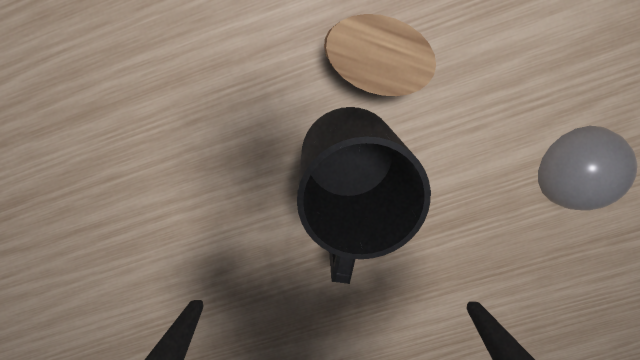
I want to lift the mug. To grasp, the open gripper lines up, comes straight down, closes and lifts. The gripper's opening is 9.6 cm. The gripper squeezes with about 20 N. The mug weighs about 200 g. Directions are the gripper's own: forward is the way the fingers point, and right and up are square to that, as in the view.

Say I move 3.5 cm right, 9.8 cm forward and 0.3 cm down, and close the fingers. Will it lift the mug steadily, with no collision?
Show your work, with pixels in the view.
Open fingertips: (306, 202) and (460, 203)
Their height above the table: 6.7 cm
Way in: a finger hits the mug at (305, 217).
Answer: No
